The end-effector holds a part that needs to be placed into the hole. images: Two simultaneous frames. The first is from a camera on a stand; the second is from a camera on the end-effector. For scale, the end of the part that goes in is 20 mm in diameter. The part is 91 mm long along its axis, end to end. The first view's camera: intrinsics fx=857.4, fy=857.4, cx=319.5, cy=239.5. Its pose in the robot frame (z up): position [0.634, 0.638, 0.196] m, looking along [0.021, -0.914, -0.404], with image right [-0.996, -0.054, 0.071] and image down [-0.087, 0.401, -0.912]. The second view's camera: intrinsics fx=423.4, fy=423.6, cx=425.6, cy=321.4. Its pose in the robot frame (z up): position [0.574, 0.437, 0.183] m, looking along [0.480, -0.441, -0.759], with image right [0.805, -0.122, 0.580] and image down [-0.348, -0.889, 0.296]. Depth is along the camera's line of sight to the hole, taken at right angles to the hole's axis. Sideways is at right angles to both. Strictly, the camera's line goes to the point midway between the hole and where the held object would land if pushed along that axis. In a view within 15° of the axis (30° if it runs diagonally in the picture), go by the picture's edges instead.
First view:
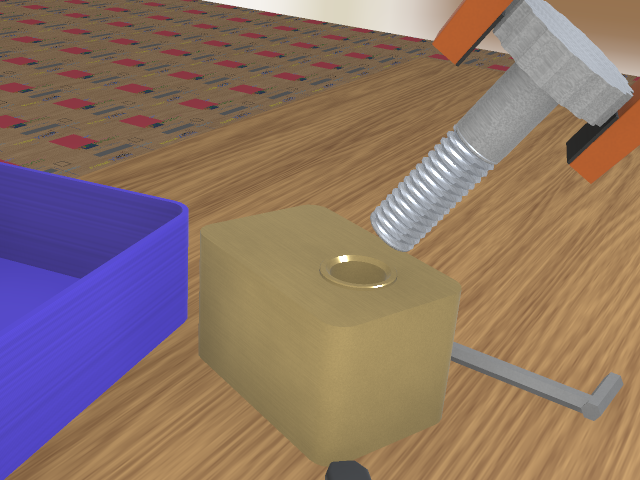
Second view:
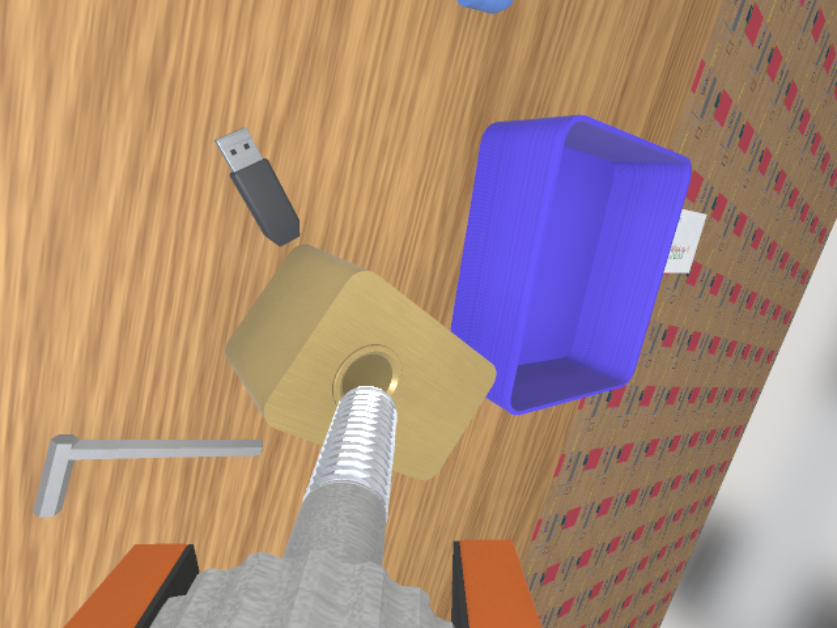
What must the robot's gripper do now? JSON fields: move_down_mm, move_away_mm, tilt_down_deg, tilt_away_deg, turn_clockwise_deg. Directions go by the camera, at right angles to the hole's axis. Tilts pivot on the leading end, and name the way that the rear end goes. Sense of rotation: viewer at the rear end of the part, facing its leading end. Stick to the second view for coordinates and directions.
{"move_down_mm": -8.1, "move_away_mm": 6.0, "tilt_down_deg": -25, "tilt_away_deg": 25, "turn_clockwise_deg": 0}
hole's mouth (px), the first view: [358, 269]
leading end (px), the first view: [389, 232]
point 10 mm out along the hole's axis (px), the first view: [360, 244]
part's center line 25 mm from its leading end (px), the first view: [435, 185]
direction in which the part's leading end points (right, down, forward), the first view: [-0.60, 0.65, 0.47]
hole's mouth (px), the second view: [370, 382]
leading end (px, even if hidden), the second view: [367, 411]
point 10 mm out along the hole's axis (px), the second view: [384, 393]
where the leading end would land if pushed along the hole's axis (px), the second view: [345, 390]
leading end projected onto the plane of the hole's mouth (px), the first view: [385, 273]
